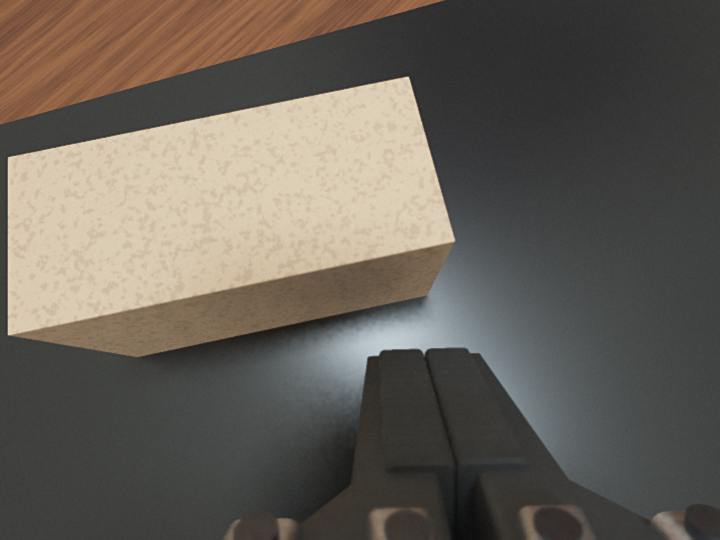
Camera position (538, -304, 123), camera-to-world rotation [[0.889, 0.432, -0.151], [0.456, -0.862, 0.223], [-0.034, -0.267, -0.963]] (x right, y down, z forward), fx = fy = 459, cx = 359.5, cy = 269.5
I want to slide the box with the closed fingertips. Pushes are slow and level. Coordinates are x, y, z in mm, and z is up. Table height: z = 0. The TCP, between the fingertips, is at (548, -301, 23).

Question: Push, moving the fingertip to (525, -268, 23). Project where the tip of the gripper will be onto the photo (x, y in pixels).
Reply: (394, 225)

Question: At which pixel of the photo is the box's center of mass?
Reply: (252, 237)

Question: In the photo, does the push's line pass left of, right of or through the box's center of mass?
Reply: Right of it

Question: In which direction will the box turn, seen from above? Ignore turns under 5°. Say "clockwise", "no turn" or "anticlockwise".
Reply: anticlockwise

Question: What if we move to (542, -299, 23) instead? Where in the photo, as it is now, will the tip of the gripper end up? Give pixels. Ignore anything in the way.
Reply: (400, 383)

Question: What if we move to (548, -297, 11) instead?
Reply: (426, 387)

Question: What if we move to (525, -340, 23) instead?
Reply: (235, 527)

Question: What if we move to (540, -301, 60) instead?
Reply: (397, 381)

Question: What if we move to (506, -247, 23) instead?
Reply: (362, 122)
